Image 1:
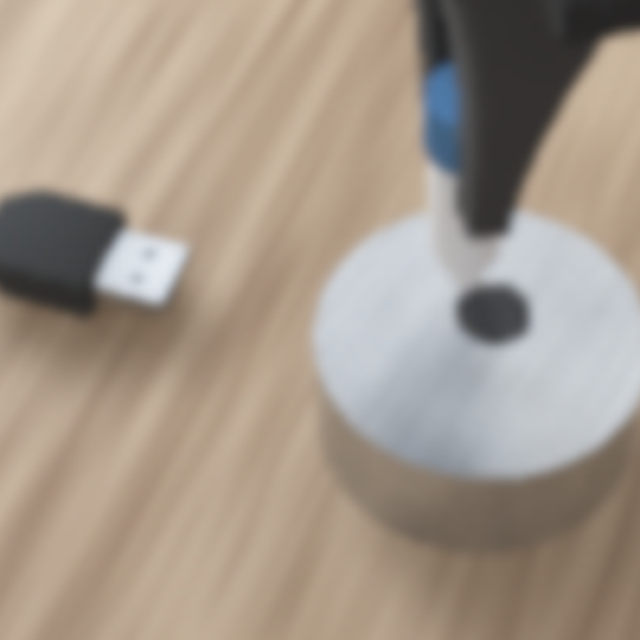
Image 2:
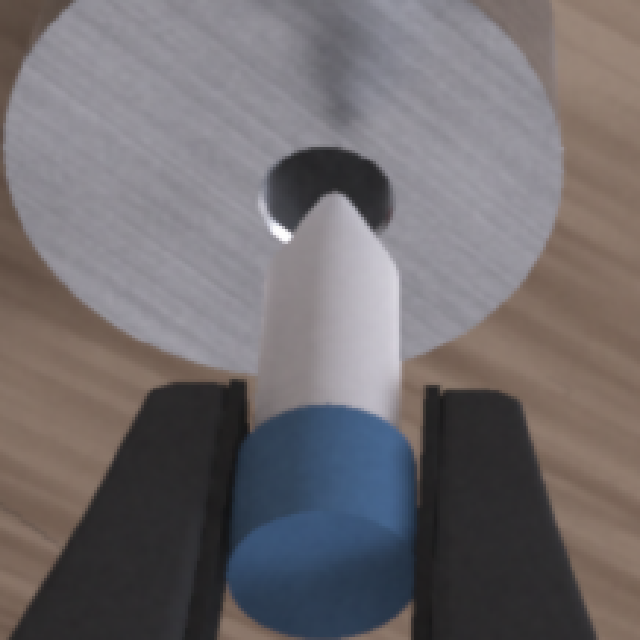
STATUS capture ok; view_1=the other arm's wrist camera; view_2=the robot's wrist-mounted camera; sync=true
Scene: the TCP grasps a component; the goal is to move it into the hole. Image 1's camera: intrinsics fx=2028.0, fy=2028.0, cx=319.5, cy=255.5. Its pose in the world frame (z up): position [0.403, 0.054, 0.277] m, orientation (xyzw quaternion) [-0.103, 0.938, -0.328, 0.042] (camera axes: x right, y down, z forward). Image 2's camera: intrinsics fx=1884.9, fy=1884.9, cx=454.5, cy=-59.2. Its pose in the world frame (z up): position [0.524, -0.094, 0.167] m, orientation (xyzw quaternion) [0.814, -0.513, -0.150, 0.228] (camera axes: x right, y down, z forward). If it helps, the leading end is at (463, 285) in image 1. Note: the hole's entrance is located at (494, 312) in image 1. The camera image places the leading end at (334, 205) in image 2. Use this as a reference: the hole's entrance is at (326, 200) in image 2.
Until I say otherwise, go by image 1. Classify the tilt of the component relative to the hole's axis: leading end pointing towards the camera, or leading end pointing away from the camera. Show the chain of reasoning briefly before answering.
Leading end at (463, 285)
10 mm back along its center line: (465, 240)
If it were straight, that would be at (466, 242)
The difference has a component of 2.3 px away from the camera
At about 5.41 px/mm, that's 2.3 / 5.41 = 0.4 mm
Its back end leans asin(0.4 / 10) = 2° that way, so its leading end points towards the camera
Answer: towards
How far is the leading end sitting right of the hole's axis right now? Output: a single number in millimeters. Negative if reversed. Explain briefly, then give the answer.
Leading end at (463, 285), hole at (494, 312)
Gap along the axis ≈ 6.4 mm
Pushed straight in, it lands at (461, 311)
Its miss has a component of 33.1 px left
Scale that way ≈ 6.71 px/mm
Offset = 33.1 / 6.71 = 4.9 mm
Answer: -4.9
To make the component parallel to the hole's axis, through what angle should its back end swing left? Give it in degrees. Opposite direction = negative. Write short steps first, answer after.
Leading end at (463, 285)
10 mm back along its center line: (465, 240)
If it were straight, that would be at (466, 242)
The difference has a component of 1.0 px left
At about 7.0 px/mm, that's 1.0 / 7.0 = 0.1 mm
Its back end leans asin(0.1 / 10) = 1° that way, so its leading end points right
Answer: -1
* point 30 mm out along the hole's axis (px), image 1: (507, 181)
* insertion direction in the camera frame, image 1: [0.01, 0.62, 0.78]
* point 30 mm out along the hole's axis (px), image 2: (300, 452)
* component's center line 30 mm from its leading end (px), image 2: (326, 472)
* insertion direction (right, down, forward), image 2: [0.01, -0.52, 0.85]
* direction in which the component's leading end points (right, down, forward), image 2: [-0.03, -0.52, 0.85]
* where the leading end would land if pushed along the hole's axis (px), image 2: (339, 158)
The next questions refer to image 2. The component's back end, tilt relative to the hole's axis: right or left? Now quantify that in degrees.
right, 3°
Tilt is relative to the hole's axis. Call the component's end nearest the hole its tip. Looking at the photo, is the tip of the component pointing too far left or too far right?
It's pointing too far left.
